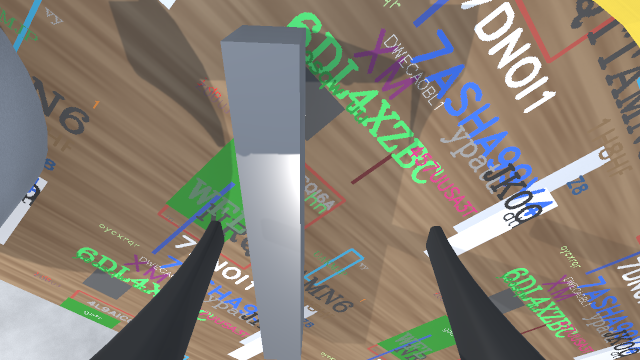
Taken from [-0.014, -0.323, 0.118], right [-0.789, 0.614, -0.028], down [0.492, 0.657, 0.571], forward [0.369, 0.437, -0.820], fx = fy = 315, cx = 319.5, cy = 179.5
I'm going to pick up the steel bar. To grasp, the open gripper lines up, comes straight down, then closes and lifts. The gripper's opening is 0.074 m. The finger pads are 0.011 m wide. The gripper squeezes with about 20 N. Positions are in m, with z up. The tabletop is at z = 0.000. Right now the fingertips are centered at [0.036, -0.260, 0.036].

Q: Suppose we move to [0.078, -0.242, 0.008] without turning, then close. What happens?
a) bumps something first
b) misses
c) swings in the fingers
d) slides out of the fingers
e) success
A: e

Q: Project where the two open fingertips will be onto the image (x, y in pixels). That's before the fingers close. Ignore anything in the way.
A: [207, 249] and [354, 252]
